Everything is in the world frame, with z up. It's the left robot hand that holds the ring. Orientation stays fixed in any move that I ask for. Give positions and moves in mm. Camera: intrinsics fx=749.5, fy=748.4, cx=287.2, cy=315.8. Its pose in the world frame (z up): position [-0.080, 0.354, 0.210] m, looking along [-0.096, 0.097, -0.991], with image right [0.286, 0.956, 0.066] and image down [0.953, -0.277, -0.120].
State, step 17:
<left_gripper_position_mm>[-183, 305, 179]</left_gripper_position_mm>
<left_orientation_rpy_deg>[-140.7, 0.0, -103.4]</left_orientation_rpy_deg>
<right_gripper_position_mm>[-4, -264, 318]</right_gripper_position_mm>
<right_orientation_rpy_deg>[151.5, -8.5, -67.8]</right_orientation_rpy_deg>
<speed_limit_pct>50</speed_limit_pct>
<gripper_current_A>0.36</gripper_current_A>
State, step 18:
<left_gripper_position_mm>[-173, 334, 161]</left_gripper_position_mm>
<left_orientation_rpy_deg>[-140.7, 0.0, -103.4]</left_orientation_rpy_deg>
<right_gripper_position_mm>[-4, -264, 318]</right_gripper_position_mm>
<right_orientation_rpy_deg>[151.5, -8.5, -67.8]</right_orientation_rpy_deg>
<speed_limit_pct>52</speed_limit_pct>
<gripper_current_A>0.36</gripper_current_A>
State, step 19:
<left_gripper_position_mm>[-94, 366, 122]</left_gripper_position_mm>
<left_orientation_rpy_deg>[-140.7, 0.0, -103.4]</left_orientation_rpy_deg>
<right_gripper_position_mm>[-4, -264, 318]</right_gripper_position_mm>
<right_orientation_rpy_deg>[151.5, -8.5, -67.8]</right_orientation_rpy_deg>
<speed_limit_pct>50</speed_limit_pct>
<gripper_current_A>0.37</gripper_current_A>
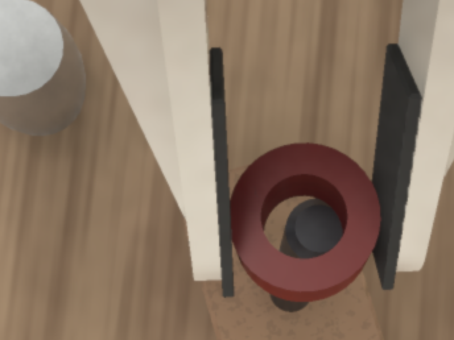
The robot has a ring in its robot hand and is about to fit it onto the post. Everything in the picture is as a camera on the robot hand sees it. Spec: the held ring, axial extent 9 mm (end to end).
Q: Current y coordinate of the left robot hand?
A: 366 mm

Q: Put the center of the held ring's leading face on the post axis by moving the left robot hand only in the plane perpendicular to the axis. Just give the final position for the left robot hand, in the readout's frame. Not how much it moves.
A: [-94, 368, 122]

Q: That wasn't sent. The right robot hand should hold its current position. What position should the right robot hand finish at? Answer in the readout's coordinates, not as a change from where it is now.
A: [-4, -264, 318]
